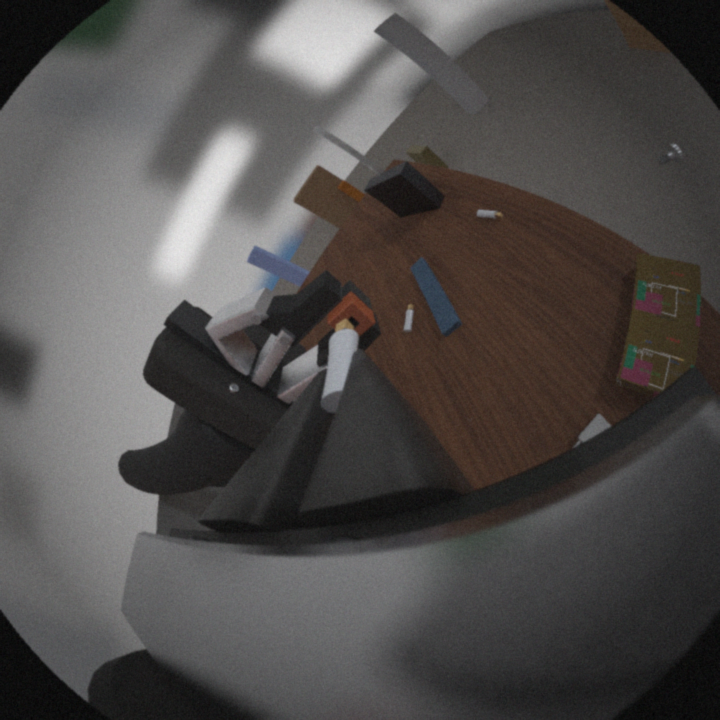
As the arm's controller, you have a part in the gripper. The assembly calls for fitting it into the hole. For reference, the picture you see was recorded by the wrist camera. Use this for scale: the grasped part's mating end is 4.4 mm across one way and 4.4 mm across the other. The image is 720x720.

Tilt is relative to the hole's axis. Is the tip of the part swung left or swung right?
It's swung right.

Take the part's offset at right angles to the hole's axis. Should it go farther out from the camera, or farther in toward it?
Farther out from the camera, 3 mm.

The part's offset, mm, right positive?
-2 mm

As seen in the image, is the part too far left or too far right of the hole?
Too far left

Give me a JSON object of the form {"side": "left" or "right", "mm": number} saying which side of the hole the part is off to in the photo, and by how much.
{"side": "left", "mm": 2}

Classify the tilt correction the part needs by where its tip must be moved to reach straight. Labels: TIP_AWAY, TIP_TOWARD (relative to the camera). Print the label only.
TIP_AWAY
